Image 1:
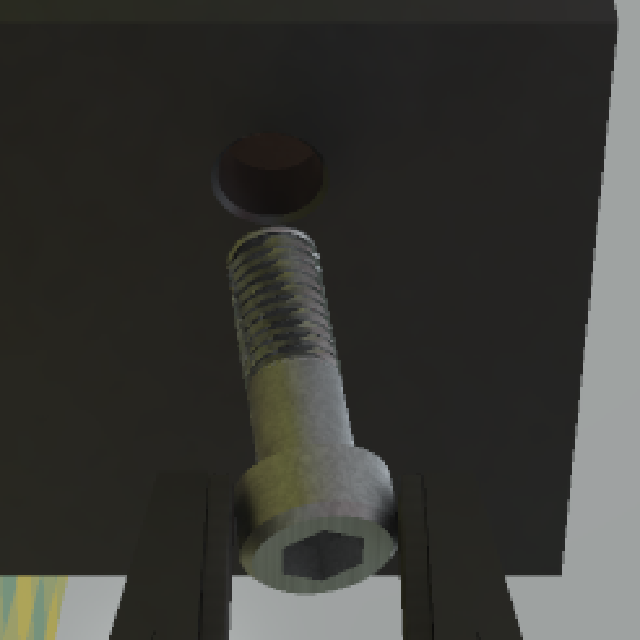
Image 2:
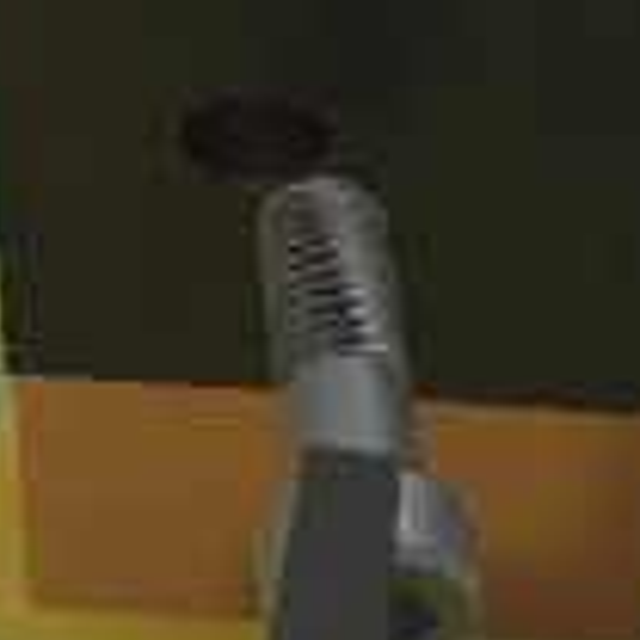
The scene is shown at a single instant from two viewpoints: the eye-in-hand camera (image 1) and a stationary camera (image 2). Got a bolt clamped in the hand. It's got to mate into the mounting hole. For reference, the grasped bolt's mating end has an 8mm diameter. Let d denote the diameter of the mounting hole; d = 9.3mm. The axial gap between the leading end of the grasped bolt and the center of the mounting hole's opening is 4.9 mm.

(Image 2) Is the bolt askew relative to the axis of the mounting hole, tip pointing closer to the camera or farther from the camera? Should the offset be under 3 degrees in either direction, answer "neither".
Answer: Farther

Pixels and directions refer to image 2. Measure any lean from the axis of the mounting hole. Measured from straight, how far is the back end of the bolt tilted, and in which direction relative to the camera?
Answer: 9°, toward the camera

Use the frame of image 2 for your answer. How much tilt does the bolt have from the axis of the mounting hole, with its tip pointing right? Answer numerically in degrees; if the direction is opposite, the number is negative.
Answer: -9

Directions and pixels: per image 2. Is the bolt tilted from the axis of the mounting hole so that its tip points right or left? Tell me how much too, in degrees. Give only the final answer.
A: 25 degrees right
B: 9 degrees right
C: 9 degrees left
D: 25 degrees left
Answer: C

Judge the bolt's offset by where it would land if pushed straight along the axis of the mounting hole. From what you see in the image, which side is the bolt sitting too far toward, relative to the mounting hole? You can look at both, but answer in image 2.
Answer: The right

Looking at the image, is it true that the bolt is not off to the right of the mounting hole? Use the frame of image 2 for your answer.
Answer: No
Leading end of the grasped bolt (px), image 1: (271, 253)
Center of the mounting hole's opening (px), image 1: (270, 179)
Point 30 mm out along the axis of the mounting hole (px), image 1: (262, 437)
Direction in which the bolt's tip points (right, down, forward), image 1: [-0.15, -0.68, 0.71]
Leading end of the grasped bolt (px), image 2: (320, 218)
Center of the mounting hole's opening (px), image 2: (256, 146)
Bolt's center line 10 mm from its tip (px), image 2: (338, 348)
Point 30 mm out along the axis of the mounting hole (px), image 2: (219, 592)
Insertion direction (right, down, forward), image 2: [0.07, -0.74, 0.67]
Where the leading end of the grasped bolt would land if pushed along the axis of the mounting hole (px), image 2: (324, 150)
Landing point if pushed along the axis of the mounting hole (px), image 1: (272, 216)

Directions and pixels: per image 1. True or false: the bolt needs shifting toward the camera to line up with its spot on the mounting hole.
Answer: True

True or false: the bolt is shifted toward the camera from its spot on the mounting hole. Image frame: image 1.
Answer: False
